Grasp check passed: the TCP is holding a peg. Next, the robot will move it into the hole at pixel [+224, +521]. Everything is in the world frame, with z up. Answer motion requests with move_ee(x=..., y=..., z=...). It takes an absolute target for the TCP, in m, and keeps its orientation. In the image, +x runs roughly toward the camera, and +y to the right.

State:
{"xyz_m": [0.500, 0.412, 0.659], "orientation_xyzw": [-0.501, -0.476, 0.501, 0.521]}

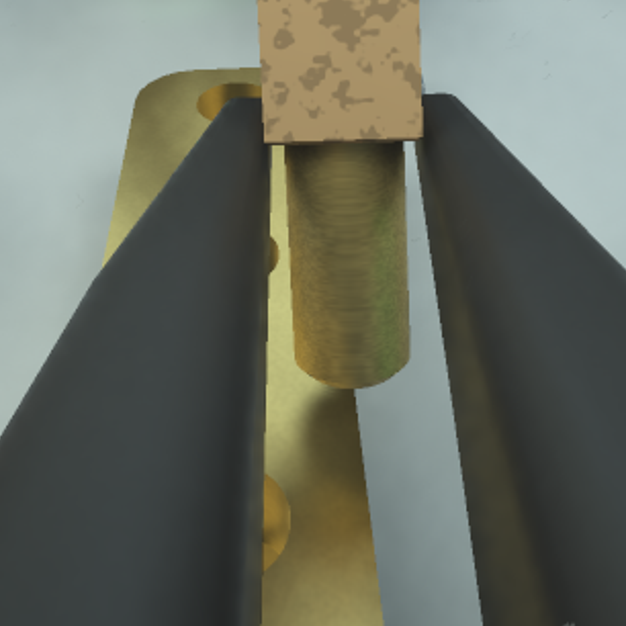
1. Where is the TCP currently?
[0.500, 0.412, 0.659]

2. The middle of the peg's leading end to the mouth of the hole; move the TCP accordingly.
move_ee(x=0.515, y=0.397, z=0.653)
